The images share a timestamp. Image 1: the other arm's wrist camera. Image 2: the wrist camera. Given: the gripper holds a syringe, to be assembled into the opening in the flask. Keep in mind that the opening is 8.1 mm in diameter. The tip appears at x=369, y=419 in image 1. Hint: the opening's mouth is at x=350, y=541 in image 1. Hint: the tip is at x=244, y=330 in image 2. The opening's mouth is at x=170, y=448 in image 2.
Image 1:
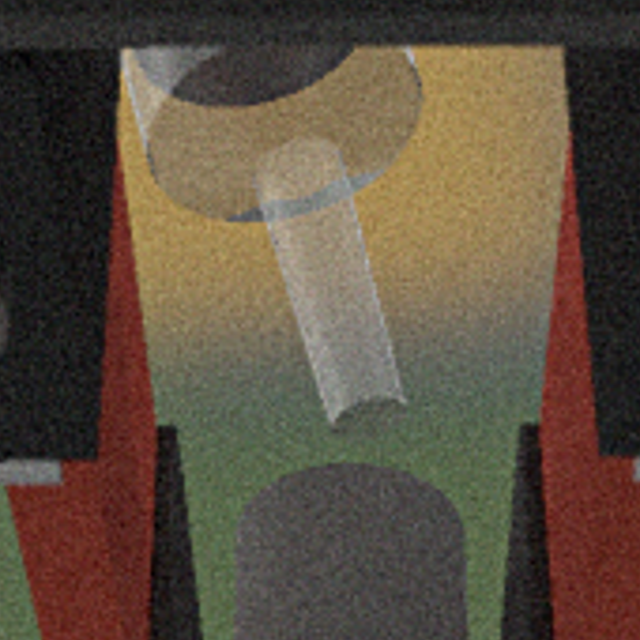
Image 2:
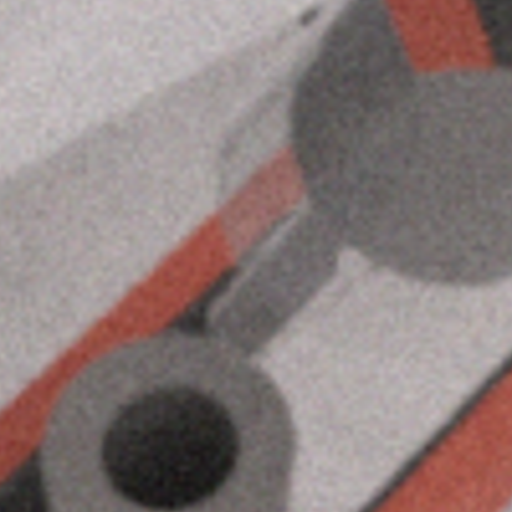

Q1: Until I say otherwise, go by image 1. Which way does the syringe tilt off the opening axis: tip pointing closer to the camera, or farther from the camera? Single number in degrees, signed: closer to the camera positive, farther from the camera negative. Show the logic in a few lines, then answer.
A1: Tip at x=369, y=419
20 mm back along its center line: x=291, y=147
If it were straight, that would be at x=364, y=187
The difference has a component of 51.6 px closer to the camera
At about 12.5 px/mm, that's 51.6 / 12.5 = 4.1 mm
Its tail end leans asin(4.1 / 20) = 12° that way, so its tip points farther from the camera
So: -12

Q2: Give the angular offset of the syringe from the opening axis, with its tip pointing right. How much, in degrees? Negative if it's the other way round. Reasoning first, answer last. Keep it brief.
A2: Tip at x=369, y=419
20 mm back along its center line: x=291, y=147
If it were straight, that would be at x=364, y=187
The difference has a component of 72.0 px left
At about 15.31 px/mm, that's 72.0 / 15.31 = 4.7 mm
Its tail end leans asin(4.7 / 20) = 14° that way, so its tip points right
So: +14

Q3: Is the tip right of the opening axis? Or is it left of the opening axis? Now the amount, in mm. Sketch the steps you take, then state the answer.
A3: Tip at x=369, y=419, opening at x=350, y=541
Gap along the axis ≈ 3.4 mm
Pushed straight in, it lands at x=370, y=462
Its miss has a component of 21.4 px right
Scale that way ≈ 15.89 px/mm
Offset = 21.4 / 15.89 = 1.3 mm
So: right, 1.3 mm

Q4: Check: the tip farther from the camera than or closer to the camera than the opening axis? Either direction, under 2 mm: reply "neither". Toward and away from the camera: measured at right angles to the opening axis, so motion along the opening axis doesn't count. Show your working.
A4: Image 1: tip at x=369, y=419, opening at x=350, y=541
Image 2: tip at x=244, y=330, opening at x=170, y=448
Let g be the gap along the axis, d the offset away from image 1's camera, and s the offset to the right in image 1
s ≈ 1.3 mm
In image 1 it looks 7.3 mm out along the axis: 0.77 g - 0.63 d = 7.3
In image 2 it looks 4.3 mm across the axis (right is positive): -0.71 d - 0.7 s = 4.3
Solving: g = 3.5 mm, d = -7.3 mm
So: closer
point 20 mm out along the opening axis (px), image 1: x=346, y=310
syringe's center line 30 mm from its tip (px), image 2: x=439, y=141
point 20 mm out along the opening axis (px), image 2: x=170, y=329
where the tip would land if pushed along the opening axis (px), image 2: x=243, y=349
